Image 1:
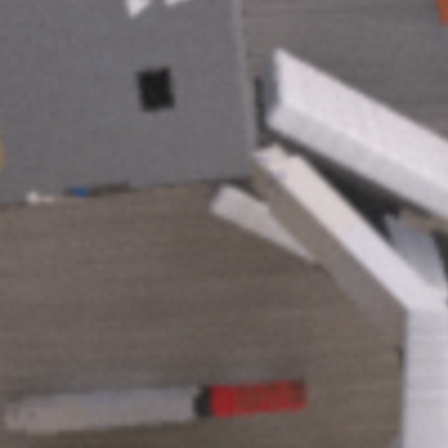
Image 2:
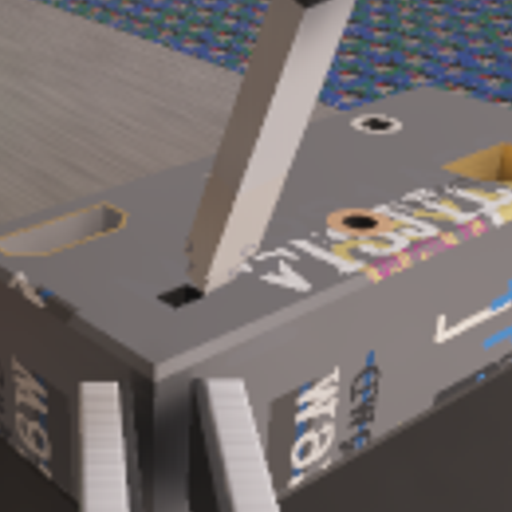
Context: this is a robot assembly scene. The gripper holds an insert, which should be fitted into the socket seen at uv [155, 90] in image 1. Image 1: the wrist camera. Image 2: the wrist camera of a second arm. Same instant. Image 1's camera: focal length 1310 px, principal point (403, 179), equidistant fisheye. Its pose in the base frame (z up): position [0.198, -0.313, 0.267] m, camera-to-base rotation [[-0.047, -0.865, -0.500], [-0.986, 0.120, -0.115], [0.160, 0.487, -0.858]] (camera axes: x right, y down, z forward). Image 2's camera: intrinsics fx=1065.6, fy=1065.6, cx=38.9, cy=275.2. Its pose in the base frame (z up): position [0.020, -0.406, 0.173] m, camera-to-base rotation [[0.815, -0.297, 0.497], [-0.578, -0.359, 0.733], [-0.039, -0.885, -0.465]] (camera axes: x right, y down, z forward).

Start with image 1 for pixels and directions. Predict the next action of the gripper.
Tilt the insert's rear end 27° left and 10° towards the camera, pivoting on its tip. Shift the insert 15 mm left and 7 mm towards the camera. Then slide it straight in.
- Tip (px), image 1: (263, 165)
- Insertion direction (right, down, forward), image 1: [-0.16, -0.49, 0.86]
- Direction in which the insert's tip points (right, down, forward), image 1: [-0.58, -0.53, 0.62]
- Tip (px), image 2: (210, 275)
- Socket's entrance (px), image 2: (181, 295)
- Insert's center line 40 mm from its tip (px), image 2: (292, 54)
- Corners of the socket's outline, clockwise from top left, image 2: (154, 296), (186, 283), (207, 294), (175, 308)
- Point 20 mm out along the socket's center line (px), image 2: (184, 173)
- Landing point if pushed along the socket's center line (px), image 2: (207, 352)
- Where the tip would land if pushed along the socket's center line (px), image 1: (258, 126)
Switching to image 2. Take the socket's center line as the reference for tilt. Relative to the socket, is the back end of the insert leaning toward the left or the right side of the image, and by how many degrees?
Toward the right side, 10 degrees
